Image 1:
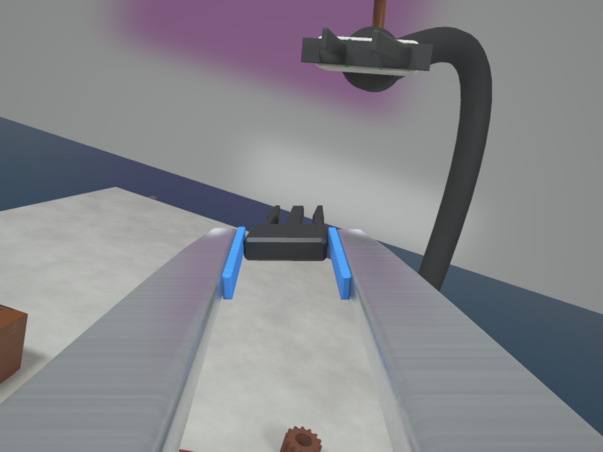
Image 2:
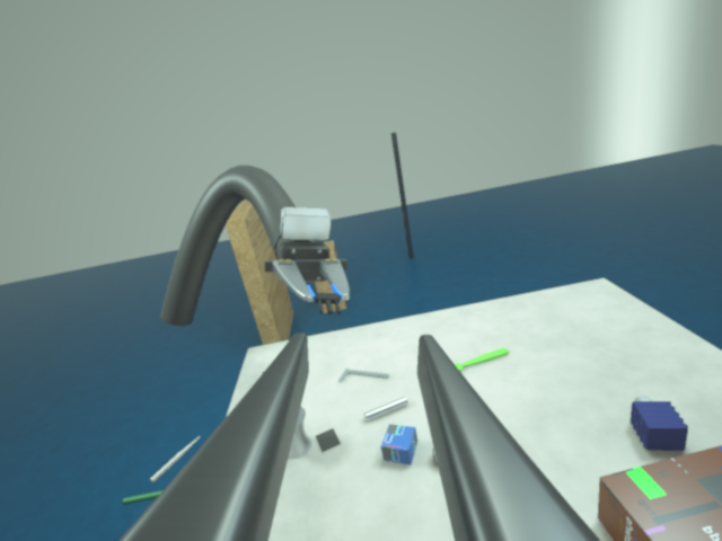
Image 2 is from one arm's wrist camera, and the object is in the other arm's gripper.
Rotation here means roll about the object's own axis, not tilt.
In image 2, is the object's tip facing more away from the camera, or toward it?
Toward
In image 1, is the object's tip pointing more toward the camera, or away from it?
Away
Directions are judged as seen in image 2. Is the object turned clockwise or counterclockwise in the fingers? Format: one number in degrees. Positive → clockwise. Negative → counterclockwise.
2
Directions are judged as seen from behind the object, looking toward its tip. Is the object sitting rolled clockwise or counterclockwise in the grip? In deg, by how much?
Counterclockwise, 2°
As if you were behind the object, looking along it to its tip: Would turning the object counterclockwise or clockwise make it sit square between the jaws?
Clockwise
